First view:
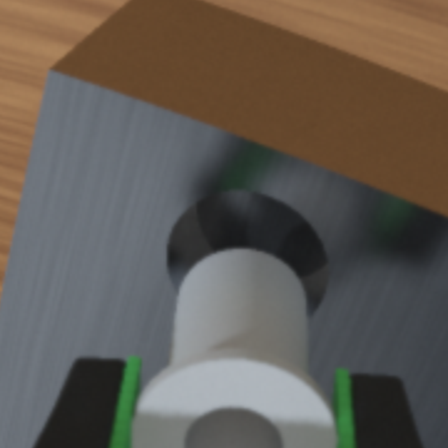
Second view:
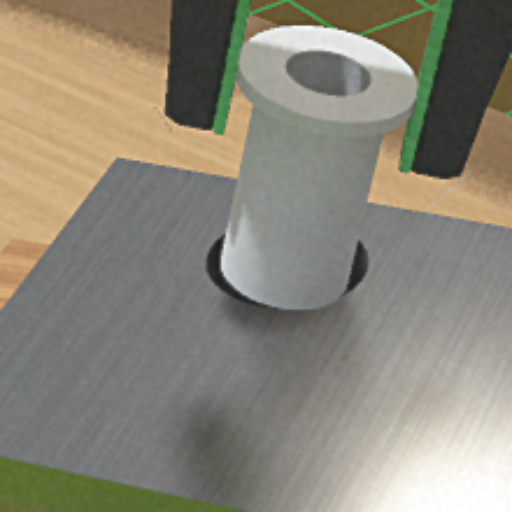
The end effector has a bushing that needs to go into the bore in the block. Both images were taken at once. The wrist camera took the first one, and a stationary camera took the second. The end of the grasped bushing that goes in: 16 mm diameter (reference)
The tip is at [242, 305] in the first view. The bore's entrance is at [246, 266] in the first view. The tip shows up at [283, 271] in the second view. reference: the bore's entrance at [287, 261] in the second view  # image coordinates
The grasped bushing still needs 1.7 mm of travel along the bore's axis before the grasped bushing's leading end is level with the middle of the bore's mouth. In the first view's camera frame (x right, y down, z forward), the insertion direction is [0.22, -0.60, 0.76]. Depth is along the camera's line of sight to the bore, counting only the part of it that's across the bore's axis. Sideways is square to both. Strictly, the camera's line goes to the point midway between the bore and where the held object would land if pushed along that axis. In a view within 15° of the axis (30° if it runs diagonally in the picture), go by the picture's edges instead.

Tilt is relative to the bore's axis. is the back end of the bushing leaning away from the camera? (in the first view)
no

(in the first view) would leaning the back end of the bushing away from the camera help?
yes

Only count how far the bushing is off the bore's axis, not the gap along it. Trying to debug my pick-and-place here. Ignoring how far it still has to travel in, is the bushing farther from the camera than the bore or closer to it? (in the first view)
Farther

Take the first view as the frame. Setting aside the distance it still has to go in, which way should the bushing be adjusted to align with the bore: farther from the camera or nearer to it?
Nearer

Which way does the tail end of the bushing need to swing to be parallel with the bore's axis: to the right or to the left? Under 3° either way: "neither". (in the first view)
left

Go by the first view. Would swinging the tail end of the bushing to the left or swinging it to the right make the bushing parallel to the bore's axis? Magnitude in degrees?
10° left
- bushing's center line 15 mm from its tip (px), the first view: [238, 372]
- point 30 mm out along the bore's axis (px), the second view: [285, 53]
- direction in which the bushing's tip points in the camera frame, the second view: [-0.15, 0.79, 0.59]
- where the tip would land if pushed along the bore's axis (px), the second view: [284, 282]
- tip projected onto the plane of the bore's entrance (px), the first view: [244, 299]

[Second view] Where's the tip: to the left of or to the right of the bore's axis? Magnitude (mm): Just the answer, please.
0.4 mm left
